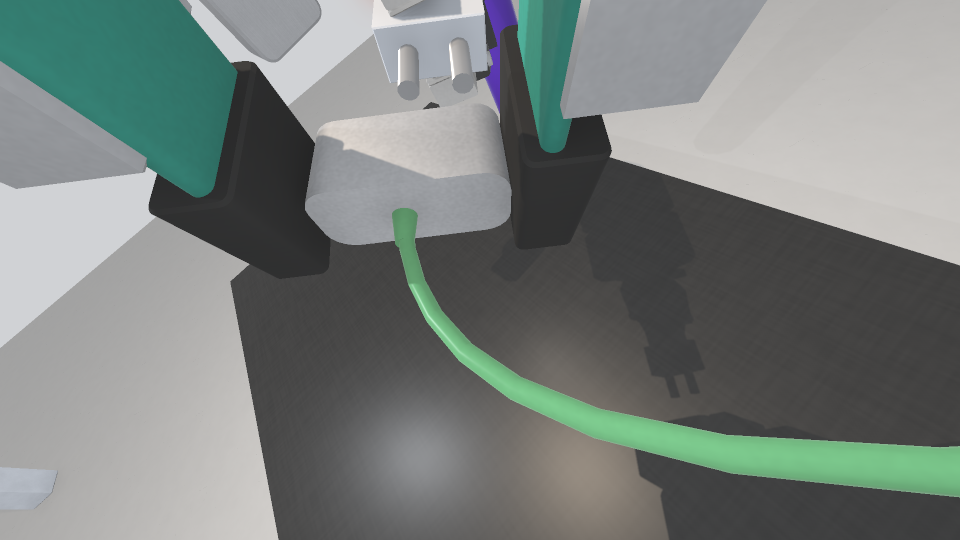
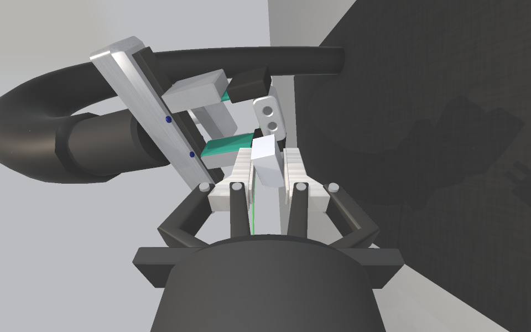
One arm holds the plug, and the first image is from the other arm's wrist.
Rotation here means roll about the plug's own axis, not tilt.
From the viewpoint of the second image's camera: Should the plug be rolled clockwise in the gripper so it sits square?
Yes
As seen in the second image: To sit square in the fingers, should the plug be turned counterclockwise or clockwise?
Clockwise
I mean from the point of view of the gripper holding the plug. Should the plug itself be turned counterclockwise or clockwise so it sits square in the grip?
Clockwise
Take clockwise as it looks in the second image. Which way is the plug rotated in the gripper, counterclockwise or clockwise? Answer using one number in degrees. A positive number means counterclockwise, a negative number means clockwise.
16
